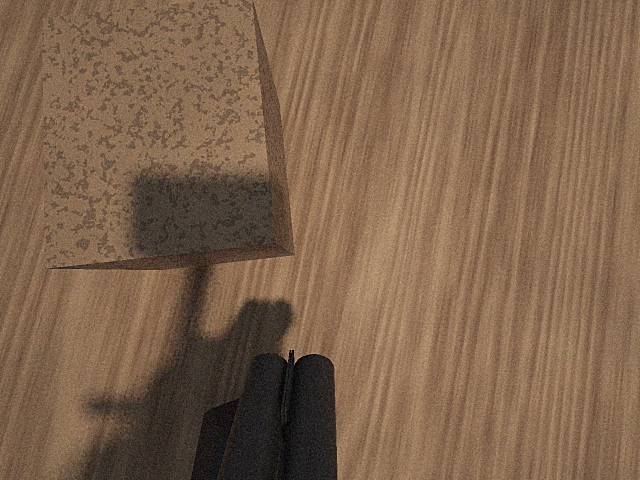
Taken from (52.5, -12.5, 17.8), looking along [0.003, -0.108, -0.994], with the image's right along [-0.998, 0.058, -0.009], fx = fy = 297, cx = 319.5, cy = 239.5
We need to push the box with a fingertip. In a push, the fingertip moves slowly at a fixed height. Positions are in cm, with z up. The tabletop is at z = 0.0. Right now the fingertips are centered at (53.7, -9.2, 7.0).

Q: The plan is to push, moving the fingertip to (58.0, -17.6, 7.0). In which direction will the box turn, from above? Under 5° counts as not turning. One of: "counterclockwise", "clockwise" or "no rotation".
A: no rotation

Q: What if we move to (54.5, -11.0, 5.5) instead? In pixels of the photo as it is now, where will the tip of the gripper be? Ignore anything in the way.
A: (276, 311)
